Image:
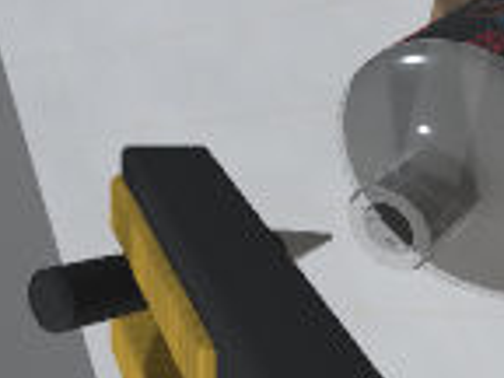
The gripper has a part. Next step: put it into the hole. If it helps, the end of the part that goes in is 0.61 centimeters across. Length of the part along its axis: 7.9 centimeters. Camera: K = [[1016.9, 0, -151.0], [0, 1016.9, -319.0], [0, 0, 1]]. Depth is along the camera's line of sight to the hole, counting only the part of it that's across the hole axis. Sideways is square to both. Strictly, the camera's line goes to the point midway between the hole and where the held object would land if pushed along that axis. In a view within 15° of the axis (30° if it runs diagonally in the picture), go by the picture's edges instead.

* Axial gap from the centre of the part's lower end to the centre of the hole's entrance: 9.9 mm
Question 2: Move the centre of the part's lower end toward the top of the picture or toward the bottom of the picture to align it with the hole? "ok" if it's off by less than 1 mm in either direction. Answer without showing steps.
Down
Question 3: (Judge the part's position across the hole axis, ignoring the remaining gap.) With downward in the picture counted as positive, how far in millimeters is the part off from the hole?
-4.2 mm
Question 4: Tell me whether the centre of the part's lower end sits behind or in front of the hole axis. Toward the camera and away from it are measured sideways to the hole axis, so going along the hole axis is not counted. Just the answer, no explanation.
Behind
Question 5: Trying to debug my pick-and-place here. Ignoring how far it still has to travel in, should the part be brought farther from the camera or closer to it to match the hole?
Closer
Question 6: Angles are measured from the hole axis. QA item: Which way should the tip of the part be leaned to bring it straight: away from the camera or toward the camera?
The tip should be leaned 12° toward the camera.
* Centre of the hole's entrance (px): (387, 228)
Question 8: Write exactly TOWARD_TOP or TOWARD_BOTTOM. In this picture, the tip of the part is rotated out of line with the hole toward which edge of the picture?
TOWARD_BOTTOM
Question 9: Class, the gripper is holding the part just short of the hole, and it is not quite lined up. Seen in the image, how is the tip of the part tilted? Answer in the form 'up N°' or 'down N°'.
down 9°
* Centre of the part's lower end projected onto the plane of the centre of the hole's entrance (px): (353, 216)
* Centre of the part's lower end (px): (328, 236)
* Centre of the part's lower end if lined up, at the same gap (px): (362, 249)
